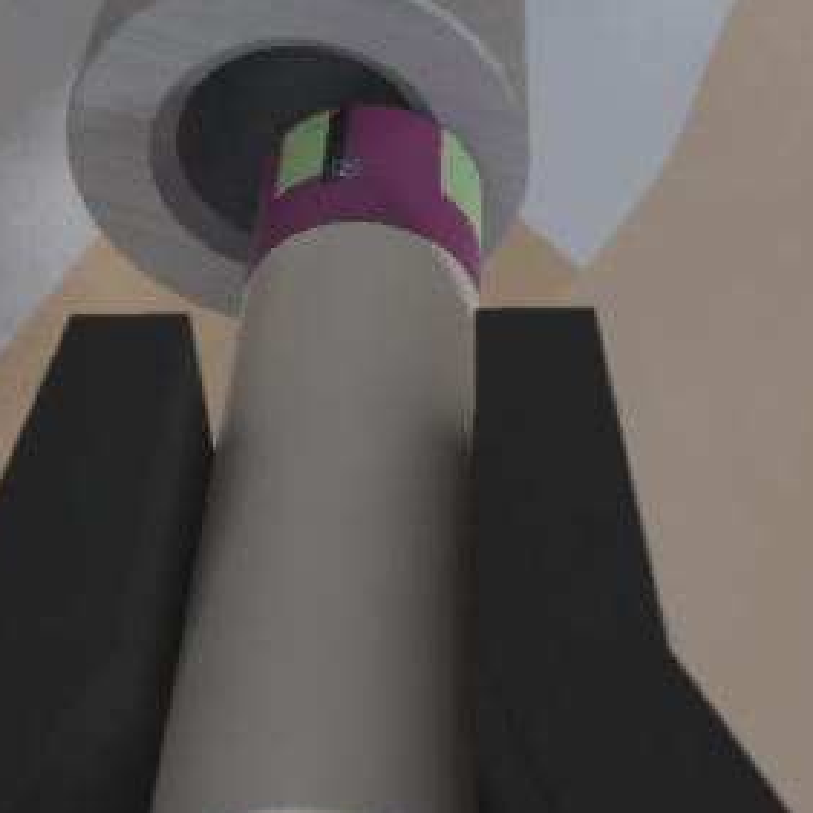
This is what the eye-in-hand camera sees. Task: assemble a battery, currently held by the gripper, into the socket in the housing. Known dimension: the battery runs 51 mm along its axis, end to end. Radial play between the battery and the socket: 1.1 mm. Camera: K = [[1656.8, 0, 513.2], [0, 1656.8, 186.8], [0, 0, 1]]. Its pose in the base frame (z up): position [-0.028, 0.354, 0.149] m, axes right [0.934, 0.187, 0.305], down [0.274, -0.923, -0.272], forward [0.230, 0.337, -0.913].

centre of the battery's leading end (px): (372, 190)
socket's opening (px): (299, 164)
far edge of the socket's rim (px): (290, 258)
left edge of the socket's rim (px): (172, 149)
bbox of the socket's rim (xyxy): [173, 59, 424, 259]
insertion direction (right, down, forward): [-0.01, -0.62, 0.79]
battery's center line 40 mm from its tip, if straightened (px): (326, 717)
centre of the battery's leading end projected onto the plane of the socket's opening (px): (372, 188)
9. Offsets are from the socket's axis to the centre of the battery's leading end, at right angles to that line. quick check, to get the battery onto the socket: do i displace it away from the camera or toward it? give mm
toward the camera, 1.3 mm
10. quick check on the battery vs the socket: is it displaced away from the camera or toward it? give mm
away from the camera, 1.3 mm
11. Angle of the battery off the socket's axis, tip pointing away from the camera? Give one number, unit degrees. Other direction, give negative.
0.8
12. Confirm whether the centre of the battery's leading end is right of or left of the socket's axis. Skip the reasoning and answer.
right
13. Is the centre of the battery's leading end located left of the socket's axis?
no
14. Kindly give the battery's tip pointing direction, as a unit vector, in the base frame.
[0.00, 0.82, -0.57]
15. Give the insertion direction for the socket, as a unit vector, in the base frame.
[0.00, 0.83, -0.55]
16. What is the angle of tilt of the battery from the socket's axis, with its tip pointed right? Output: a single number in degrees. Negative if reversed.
0.1
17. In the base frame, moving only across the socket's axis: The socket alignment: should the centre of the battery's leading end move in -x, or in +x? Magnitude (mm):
-x, 5.1 mm
